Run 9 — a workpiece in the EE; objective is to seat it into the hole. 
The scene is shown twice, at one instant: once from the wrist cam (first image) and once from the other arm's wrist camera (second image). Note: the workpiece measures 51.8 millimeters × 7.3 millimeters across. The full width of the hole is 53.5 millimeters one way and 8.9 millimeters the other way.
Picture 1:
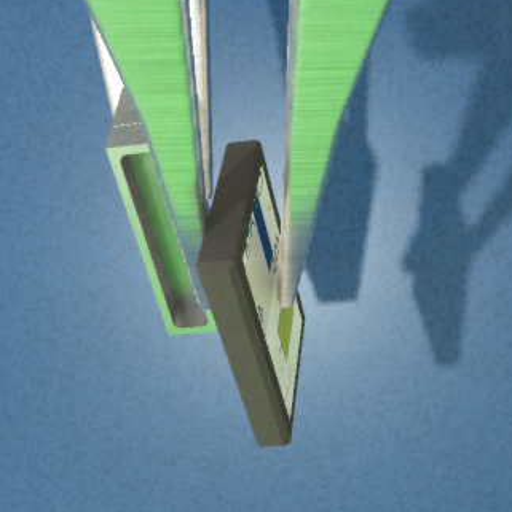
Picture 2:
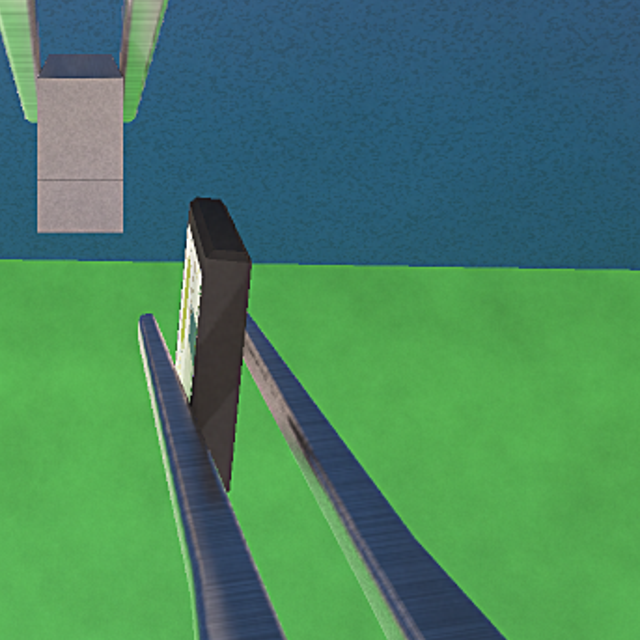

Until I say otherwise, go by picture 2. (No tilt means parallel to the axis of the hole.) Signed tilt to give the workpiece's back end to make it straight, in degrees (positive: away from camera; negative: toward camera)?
+2°
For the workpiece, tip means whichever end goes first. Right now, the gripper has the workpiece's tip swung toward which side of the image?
Right
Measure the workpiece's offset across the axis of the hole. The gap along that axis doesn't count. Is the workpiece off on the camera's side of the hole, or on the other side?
the camera's side
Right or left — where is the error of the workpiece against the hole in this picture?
Right
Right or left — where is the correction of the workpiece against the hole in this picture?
Left
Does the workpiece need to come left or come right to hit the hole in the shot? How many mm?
Left, 24.6 mm
